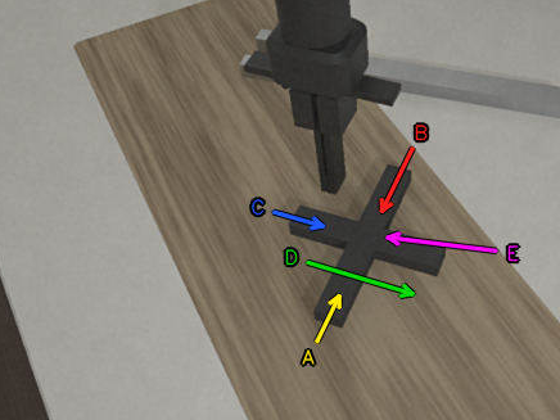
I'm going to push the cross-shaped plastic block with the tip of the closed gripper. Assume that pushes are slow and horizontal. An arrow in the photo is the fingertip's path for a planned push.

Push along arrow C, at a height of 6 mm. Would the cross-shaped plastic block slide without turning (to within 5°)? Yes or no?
Yes
